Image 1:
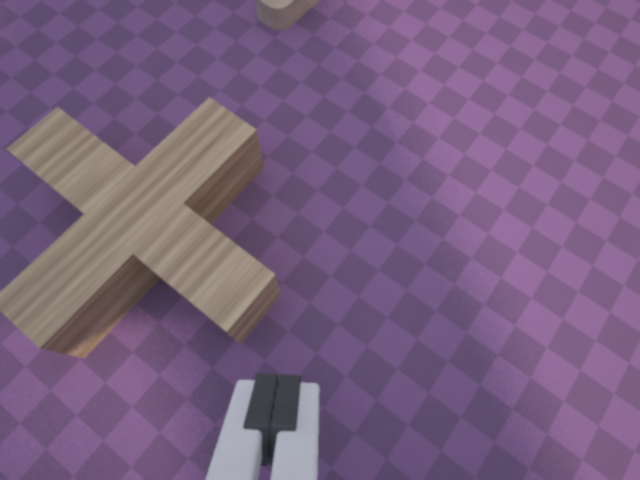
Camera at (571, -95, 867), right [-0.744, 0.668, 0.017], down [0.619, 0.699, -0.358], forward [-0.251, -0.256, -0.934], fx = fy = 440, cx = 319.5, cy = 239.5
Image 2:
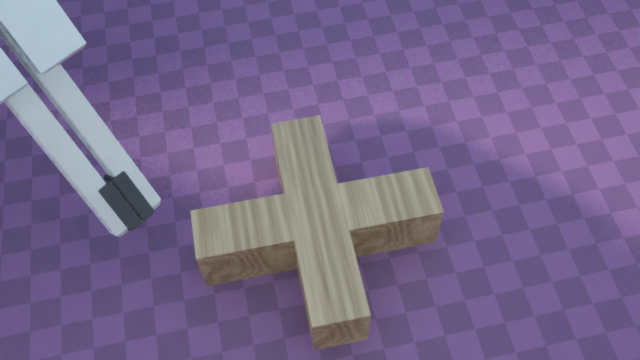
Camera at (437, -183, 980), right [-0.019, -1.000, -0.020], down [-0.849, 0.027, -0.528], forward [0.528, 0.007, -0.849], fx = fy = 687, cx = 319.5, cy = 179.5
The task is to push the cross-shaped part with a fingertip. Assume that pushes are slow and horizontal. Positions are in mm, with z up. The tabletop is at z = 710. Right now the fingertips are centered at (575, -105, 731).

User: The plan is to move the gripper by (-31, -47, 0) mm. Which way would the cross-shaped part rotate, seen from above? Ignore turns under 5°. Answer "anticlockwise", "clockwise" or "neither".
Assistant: anticlockwise

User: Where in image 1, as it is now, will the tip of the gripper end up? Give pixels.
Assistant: (257, 216)

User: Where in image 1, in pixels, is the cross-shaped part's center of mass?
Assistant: (148, 224)

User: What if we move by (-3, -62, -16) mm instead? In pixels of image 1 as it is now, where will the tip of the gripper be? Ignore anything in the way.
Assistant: (177, 253)

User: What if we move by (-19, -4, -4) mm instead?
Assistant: (316, 339)

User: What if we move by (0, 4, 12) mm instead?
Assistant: (284, 401)

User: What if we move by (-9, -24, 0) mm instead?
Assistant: (250, 311)

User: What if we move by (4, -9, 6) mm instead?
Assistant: (247, 375)

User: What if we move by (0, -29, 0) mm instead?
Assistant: (218, 318)
